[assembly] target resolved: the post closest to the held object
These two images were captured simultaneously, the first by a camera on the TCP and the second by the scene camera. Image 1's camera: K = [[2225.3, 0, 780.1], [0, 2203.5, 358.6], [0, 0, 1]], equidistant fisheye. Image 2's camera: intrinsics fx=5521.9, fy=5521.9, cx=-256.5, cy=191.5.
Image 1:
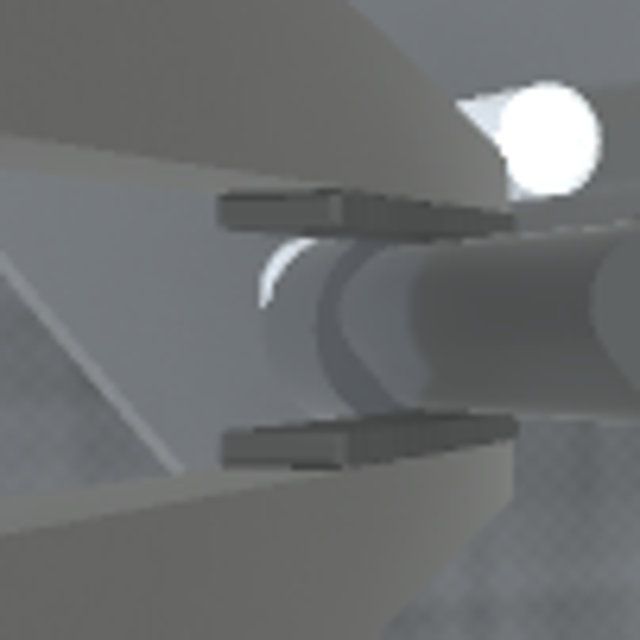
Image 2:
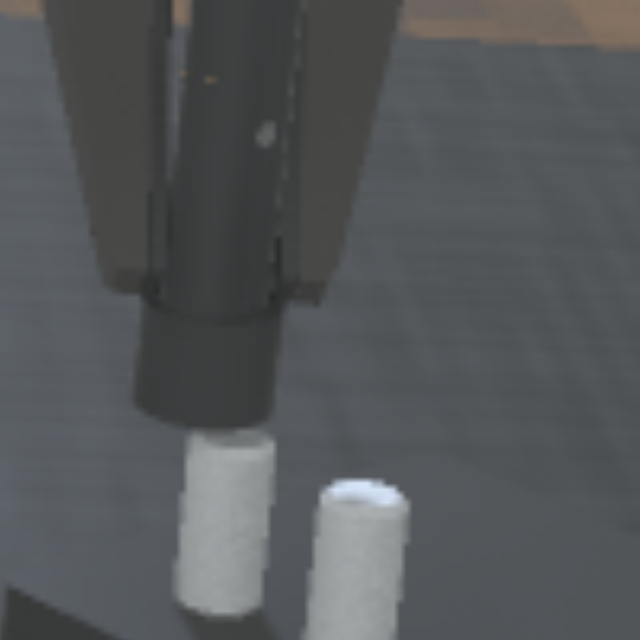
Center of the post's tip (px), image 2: (233, 436)
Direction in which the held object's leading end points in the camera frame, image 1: [-0.52, -0.01, 0.85]
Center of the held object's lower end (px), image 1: (356, 328)
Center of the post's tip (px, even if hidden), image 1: (389, 288)
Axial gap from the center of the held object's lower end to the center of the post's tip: 1.9 mm
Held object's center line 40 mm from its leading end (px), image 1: (599, 325)
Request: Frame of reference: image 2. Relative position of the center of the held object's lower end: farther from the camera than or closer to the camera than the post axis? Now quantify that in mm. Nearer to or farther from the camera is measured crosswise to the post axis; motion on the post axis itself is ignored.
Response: Farther, 3.0 mm
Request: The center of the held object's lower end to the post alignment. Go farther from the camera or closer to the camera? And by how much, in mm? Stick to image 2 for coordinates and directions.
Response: Closer, 3.0 mm
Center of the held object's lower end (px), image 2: (202, 405)
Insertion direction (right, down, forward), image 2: [-0.06, 0.94, 0.32]
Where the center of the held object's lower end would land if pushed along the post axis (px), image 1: (347, 328)
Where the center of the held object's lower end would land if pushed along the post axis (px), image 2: (200, 422)
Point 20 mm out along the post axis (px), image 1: (496, 285)
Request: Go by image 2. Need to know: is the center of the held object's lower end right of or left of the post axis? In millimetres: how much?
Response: Left, 3.5 mm
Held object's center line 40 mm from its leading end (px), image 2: (243, 33)
